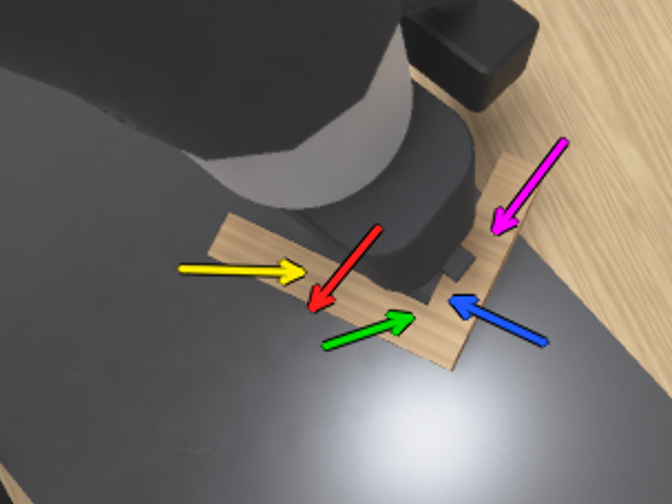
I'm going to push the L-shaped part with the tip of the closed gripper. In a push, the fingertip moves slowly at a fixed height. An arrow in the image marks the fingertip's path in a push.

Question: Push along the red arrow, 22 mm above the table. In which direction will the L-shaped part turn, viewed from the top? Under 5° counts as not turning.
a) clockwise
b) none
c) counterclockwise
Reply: c
